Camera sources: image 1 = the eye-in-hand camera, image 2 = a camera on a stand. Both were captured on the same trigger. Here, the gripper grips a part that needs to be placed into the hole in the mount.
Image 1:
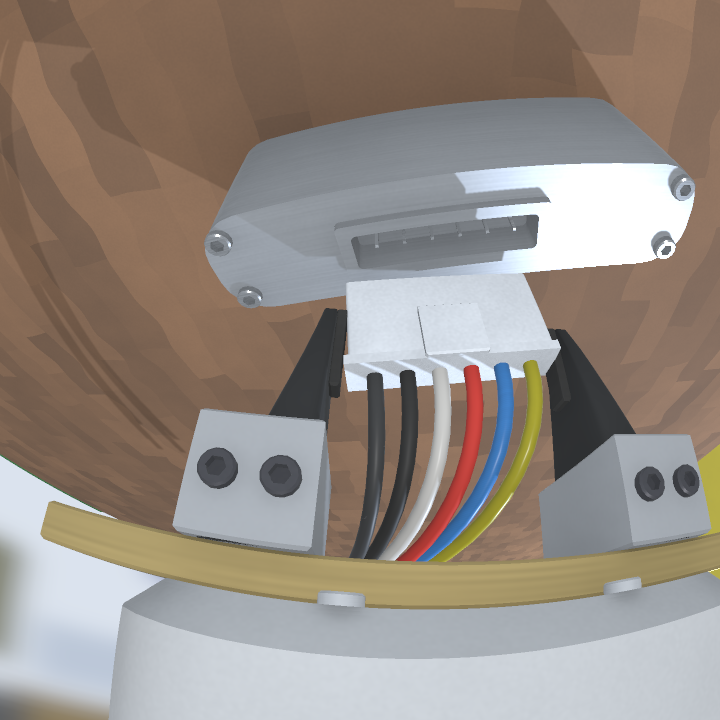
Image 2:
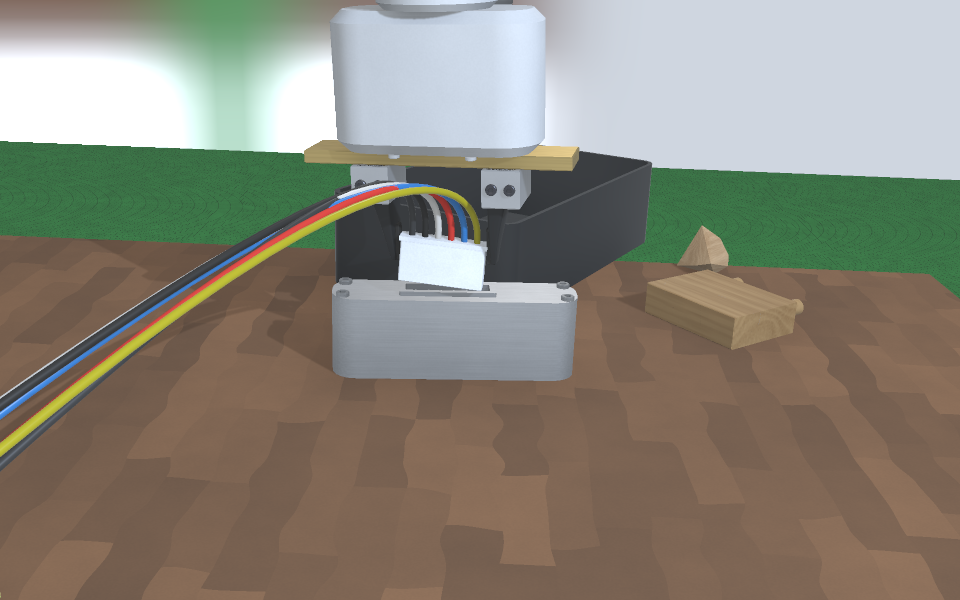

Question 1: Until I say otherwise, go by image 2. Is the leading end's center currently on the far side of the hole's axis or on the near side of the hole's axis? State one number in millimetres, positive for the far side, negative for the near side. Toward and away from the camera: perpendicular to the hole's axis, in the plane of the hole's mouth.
-9

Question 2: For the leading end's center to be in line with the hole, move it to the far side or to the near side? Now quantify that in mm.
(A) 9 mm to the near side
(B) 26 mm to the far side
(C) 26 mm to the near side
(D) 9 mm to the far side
D

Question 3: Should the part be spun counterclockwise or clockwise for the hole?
Counterclockwise

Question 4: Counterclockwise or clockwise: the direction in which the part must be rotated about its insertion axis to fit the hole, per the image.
counterclockwise

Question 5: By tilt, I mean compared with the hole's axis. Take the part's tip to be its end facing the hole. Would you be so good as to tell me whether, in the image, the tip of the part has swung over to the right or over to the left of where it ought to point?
It has swung 4° over to the left.

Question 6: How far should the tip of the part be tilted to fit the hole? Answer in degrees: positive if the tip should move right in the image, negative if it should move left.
+4°

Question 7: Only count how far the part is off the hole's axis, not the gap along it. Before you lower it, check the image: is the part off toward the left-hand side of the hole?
Yes

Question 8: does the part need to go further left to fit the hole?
no

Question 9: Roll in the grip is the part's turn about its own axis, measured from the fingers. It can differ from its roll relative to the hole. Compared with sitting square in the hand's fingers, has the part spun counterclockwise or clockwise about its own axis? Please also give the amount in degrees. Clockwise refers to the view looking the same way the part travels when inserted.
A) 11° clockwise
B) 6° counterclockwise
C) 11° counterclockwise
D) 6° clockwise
B
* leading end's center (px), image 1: (436, 289)
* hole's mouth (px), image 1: (447, 240)
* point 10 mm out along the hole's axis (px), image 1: (454, 272)
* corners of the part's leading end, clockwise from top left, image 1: (345, 281), (524, 272), (516, 299), (348, 309)
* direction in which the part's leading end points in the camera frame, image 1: [-0.05, -0.80, 0.59]
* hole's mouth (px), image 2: (447, 287)
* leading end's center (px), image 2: (440, 283)
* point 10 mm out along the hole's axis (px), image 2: (448, 267)
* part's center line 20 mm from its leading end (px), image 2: (444, 241)
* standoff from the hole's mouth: 5 mm
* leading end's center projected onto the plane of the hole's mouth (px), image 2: (440, 293)
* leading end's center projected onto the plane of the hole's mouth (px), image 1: (434, 274)
